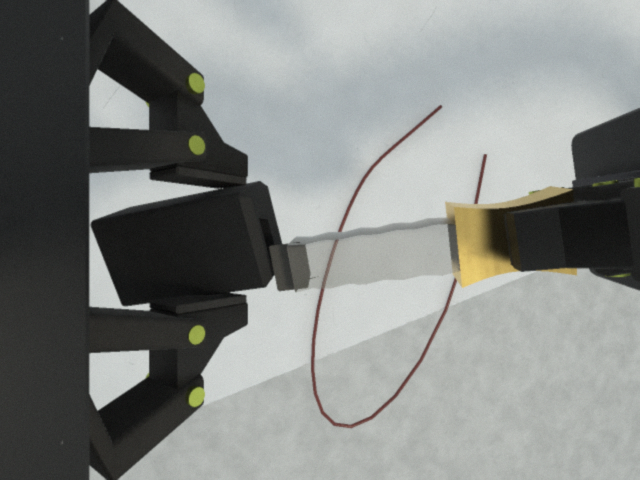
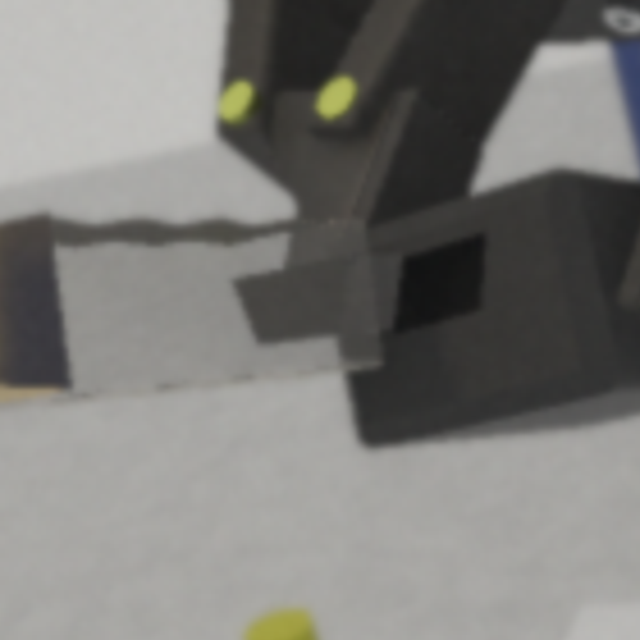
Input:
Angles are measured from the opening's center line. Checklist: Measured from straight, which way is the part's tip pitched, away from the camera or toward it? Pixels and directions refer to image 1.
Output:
The tip is pitched 2.7° toward the camera.

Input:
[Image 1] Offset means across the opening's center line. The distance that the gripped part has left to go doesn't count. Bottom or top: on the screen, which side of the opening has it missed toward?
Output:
bottom

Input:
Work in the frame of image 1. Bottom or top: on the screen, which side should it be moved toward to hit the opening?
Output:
top

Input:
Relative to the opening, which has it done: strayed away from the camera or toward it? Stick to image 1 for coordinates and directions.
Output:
away

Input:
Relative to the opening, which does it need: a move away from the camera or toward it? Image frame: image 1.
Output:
toward

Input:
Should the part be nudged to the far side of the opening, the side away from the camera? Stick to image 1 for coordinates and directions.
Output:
No
